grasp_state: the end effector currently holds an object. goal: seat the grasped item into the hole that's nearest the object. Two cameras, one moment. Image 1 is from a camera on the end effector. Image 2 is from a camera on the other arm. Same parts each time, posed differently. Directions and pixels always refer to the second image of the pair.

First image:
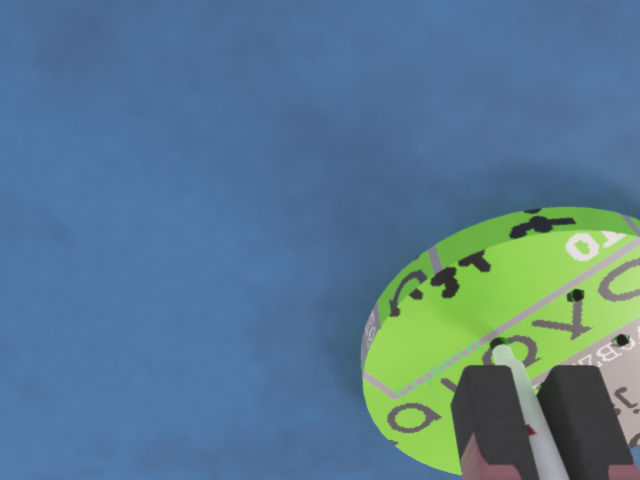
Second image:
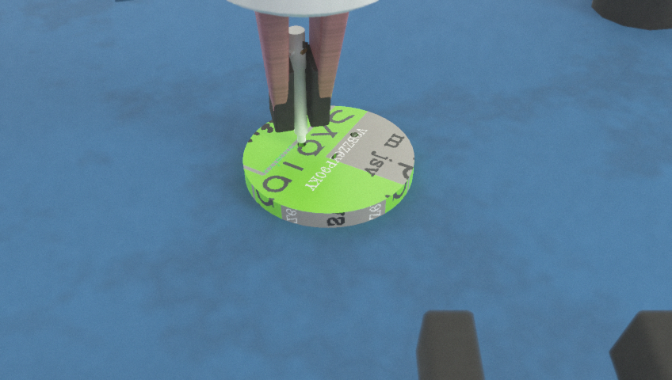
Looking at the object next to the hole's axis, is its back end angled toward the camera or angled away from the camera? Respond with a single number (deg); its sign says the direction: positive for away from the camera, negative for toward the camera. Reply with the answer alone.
0

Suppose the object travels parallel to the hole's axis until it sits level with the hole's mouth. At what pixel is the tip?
[301, 144]

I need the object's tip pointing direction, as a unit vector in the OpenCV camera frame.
[0.00, 0.74, 0.67]

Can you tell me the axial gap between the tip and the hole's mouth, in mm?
2.0

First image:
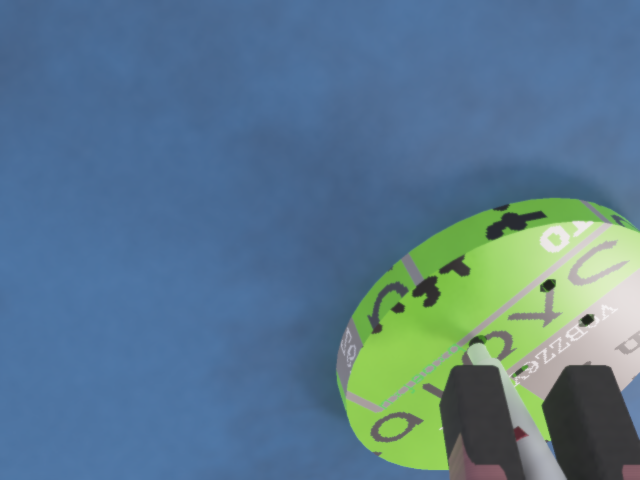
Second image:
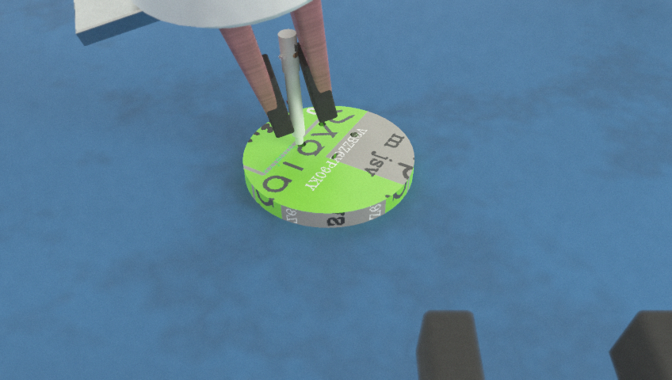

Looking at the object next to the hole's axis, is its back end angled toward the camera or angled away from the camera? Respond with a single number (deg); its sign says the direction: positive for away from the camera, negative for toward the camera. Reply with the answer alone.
-1

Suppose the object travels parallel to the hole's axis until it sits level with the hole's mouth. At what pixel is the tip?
[299, 145]

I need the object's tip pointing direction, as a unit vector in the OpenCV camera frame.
[0.05, 0.73, 0.69]

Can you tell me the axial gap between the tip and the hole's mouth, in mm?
1.5

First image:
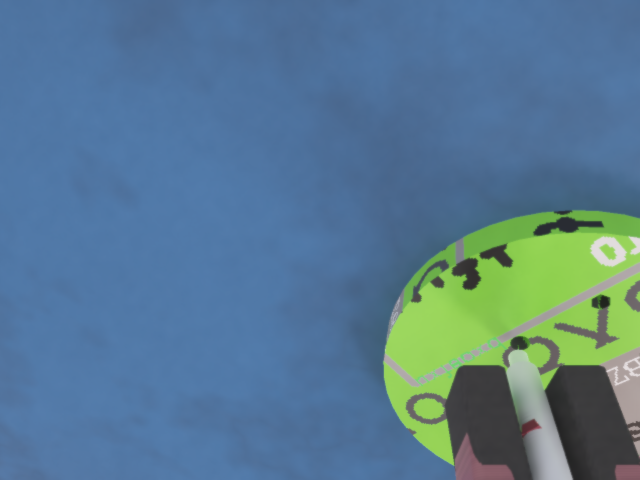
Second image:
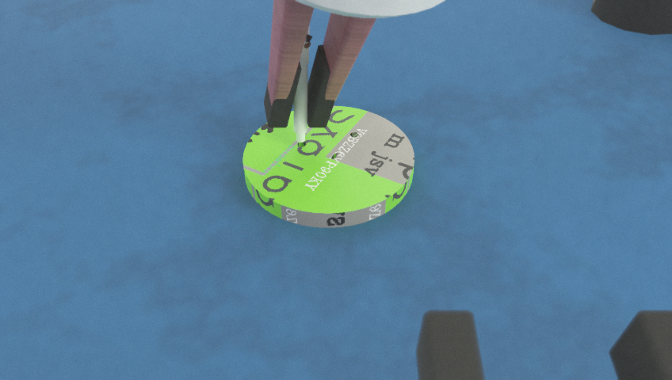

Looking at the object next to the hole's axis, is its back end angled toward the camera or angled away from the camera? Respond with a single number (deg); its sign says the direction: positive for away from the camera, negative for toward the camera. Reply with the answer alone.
5

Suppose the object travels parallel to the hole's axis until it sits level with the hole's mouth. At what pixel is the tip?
[301, 145]

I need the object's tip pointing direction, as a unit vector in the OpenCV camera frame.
[-0.03, 0.80, 0.59]

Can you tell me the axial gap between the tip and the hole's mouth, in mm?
3.0
